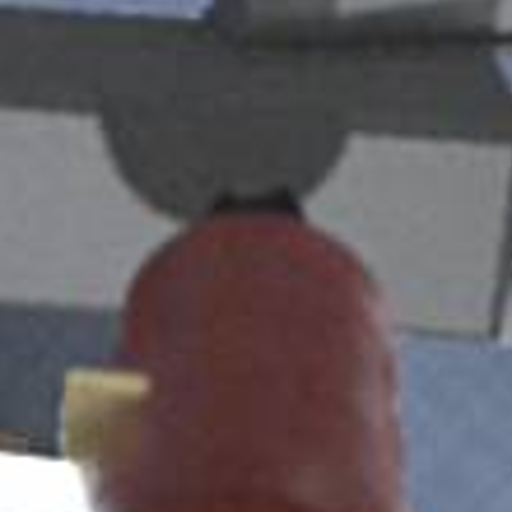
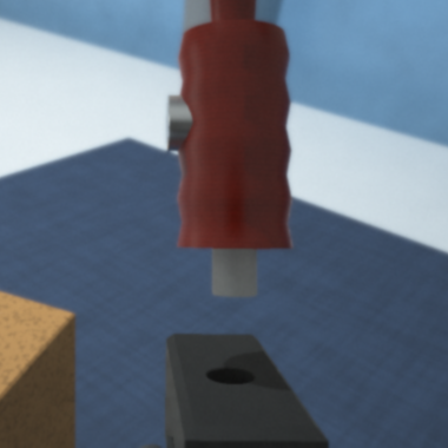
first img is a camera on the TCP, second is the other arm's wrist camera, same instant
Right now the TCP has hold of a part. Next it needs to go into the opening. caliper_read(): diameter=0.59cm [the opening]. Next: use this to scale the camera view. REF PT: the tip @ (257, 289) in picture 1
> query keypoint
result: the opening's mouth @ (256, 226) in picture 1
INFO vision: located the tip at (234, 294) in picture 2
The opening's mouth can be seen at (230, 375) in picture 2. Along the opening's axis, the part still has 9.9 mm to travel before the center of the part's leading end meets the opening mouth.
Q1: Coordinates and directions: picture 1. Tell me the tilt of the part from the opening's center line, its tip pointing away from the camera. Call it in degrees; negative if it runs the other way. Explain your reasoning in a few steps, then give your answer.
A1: If it were straight, the part would be seen about 26° from end-on
It's seen about 25° from end-on
Its rear end leans 26 - 25 = 1° closer to the camera, so its tip points farther from the camera
So: +1
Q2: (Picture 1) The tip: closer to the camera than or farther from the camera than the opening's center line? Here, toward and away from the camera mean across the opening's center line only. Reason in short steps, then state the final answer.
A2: Picture 1: tip at (257, 289), opening at (256, 226)
Picture 2: tip at (234, 294), opening at (230, 375)
Let g be the gap along the axis, d the offset away from picture 1's camera, and s the offset to the right in picture 1
s ≈ -0.7 mm
In picture 1 it looks 3.4 mm out along the axis: 0.42 g + 0.91 d + 0.01 s = 3.4
In picture 2 it looks 9.7 mm out along the axis: 0.95 g - 0.14 d - 0.29 s = 9.7
Solving: g = 9.9 mm, d = -0.8 mm
So: Closer
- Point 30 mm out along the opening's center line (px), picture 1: (313, 485)
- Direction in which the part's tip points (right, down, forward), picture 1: [0.17, -0.28, 0.94]
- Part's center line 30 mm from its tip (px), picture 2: (233, 63)
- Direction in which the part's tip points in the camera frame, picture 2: [-0.01, 0.99, -0.11]
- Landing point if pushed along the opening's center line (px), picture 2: (233, 373)
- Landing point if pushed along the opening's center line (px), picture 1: (241, 217)
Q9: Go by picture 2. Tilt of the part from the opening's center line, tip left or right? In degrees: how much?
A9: Right, 1°
